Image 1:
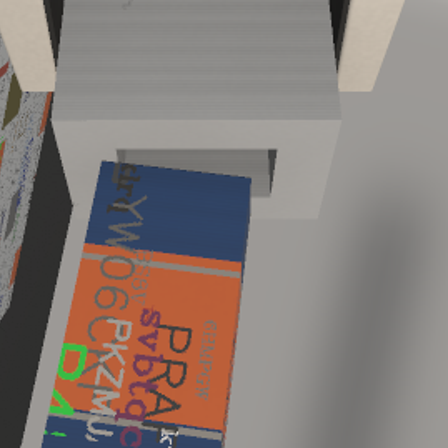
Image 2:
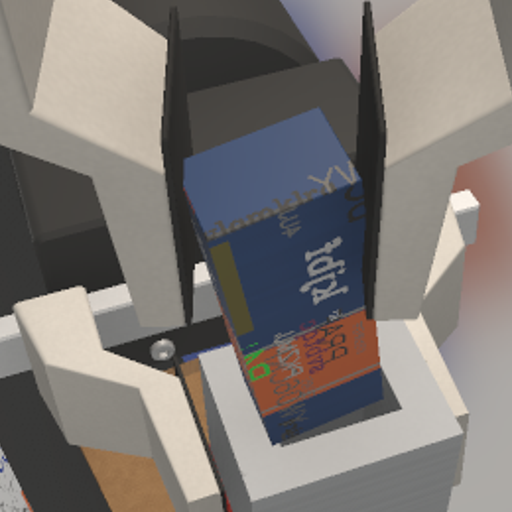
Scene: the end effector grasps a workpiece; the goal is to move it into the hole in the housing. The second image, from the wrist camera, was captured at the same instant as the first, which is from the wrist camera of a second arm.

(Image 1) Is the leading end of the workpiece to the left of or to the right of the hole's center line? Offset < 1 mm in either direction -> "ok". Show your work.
Tip at x=178, y=187, hole at x=196, y=174
Gap along the axis ≈ 1.8 mm
Pushed straight in, it lands at x=179, y=173
Its miss has a component of 17.8 px to the left
Scale that way ≈ 8.17 px/mm
Offset = 17.8 / 8.17 = 2.2 mm
Answer: Left

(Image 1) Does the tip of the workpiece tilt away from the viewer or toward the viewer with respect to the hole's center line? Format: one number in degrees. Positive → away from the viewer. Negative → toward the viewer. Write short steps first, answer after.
If it were straight, the workpiece would be seen about 64° from end-on
It's seen about 69° from end-on
Its tail end leans 69 - 64 = 5° away from the viewer, so its tip points toward the viewer
Answer: -5

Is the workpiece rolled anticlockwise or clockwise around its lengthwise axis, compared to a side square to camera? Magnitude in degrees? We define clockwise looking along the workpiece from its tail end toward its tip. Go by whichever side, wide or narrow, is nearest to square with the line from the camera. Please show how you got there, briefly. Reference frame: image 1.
Across its tip, its midline runs from x=107, y=179 to x=250, y=195
Square to the camera, that would run from x=107, y=175 to x=250, y=198
So it's rolled about 7° anticlockwise
Answer: Anticlockwise, 7 deg

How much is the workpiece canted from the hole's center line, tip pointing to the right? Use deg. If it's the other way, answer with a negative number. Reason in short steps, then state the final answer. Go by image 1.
Tip at x=178, y=187
20 mm back along its center line: x=151, y=359
If it were straight, that would be at x=176, y=358
The difference has a component of 25.4 px to the left
At about 9.22 px/mm, that's 25.4 / 9.22 = 2.8 mm
Its tail end leans asin(2.8 / 20) = 8° that way, so its tip points to the right
Answer: +8

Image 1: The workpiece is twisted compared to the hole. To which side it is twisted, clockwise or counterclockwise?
Counterclockwise

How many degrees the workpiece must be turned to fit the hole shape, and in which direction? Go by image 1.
2° clockwise

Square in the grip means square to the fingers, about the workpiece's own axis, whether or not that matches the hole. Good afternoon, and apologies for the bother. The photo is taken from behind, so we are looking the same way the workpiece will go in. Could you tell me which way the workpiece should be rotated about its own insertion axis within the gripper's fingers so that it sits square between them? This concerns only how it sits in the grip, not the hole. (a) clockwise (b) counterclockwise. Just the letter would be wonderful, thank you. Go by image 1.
a

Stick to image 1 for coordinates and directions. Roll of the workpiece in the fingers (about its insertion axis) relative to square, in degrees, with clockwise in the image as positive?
-20°

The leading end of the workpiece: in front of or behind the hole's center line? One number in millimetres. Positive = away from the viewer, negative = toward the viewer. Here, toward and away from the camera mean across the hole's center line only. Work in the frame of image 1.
-0.1
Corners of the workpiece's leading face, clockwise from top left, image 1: x=101, y=160, x=251, y=177, x=250, y=212, x=113, y=196
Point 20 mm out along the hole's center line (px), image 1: x=196, y=341
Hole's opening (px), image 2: x=326, y=392
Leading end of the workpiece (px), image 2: x=312, y=389
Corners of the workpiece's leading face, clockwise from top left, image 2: x=244, y=380, x=351, y=336, x=383, y=399, x=272, y=446
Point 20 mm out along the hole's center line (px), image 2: x=329, y=311
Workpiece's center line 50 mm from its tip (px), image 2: x=268, y=186
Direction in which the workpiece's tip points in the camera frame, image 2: [0.13, 0.56, 0.82]
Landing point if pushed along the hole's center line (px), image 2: x=312, y=396

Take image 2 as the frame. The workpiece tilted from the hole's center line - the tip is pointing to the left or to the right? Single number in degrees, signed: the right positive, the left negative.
+6

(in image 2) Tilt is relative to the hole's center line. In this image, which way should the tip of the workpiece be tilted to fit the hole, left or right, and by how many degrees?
Left, 6 degrees
